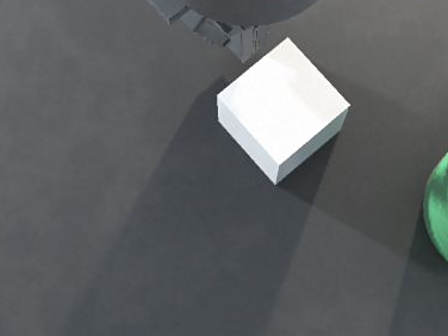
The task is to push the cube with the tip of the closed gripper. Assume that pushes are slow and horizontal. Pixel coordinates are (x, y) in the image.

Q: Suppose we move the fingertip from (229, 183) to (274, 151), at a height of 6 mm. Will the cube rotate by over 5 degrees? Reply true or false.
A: true

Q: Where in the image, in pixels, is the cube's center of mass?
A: (281, 113)

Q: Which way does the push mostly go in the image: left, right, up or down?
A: right
